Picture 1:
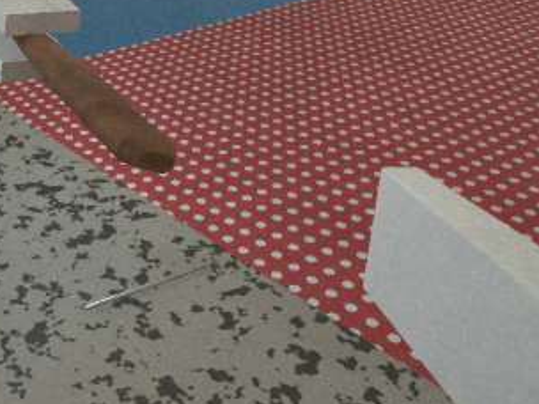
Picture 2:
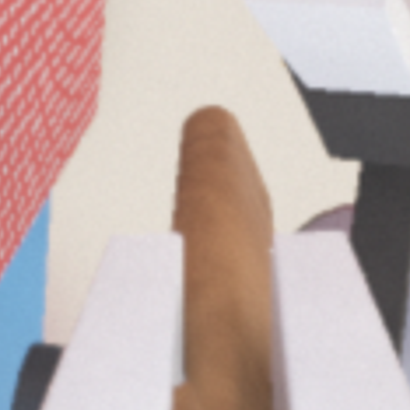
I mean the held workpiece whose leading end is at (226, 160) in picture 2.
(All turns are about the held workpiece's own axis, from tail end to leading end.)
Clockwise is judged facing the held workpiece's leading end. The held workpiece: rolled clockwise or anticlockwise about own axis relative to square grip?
Clockwise

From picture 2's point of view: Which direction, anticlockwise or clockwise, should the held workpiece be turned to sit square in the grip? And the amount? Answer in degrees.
22 degrees clockwise

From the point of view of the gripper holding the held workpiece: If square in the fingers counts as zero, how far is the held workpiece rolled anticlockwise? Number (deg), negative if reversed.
22

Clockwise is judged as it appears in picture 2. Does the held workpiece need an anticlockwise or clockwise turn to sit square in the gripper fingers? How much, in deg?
22 degrees clockwise
